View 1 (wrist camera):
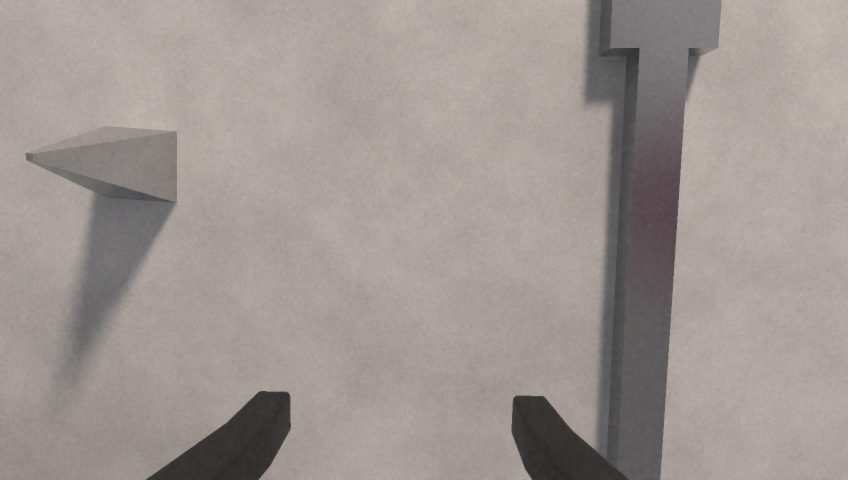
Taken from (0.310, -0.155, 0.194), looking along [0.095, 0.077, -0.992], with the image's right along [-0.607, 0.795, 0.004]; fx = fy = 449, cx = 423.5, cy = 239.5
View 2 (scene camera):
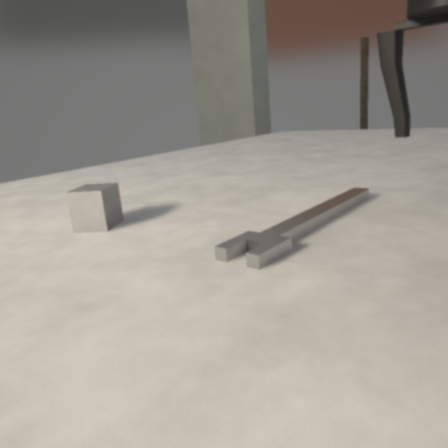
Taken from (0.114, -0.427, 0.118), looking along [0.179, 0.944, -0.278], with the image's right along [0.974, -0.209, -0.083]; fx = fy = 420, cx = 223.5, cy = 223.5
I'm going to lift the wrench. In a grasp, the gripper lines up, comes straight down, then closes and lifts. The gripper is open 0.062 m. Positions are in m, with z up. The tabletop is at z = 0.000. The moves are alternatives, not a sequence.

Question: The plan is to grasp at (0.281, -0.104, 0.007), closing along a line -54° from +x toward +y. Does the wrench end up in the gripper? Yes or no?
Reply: No

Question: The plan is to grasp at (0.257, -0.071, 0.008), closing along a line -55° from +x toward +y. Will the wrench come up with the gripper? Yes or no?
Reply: Yes

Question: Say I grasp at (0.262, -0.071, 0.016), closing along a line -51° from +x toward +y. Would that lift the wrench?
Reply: No.

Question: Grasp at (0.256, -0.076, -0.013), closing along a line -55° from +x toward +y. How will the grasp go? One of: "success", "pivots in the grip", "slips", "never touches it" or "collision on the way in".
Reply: collision on the way in

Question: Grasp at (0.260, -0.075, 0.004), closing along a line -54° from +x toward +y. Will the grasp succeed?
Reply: Yes.

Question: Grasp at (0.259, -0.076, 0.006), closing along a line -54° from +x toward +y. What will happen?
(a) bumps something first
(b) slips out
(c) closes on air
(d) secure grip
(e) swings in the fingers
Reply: d

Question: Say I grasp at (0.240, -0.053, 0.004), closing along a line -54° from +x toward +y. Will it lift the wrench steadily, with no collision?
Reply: No.

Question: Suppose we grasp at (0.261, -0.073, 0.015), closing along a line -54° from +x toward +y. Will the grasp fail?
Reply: Yes

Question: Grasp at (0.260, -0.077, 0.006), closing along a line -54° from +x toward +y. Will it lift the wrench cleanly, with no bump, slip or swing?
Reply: Yes.

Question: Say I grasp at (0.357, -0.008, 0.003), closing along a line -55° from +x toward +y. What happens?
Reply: It swings in the fingers, since they grip too far from its center of mass.
